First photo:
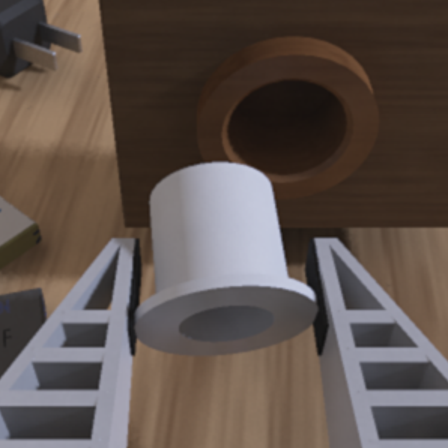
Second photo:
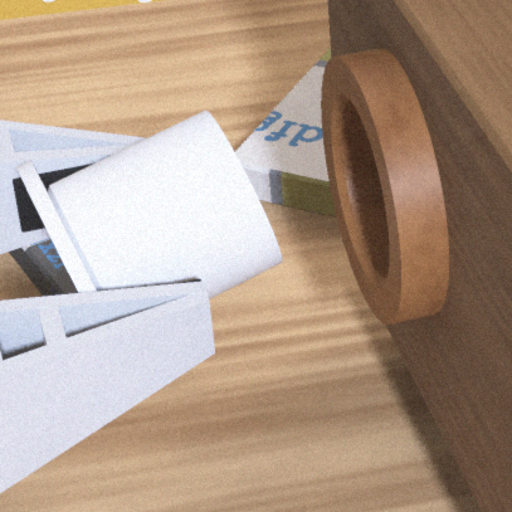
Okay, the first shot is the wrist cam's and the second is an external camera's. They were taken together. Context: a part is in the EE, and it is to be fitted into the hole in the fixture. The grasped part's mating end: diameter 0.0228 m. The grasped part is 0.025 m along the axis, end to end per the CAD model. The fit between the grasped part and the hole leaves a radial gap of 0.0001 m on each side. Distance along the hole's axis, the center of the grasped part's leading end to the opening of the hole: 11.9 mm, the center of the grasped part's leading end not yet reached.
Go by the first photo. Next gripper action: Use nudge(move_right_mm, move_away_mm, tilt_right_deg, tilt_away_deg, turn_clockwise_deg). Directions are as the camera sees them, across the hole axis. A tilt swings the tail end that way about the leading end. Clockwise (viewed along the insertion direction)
nudge(15.4, -4.0, -4, -15, 0)
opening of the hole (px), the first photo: [287, 134]
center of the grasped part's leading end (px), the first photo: [211, 198]
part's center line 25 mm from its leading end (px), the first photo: [226, 323]
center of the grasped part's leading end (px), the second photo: [243, 186]
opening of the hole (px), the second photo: [359, 191]
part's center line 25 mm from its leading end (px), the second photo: [71, 271]
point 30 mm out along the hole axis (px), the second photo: [124, 239]
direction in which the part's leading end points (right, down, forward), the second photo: [0.87, -0.44, 0.21]
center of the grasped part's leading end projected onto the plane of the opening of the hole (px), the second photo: [329, 169]
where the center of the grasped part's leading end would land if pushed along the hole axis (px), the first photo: [210, 157]
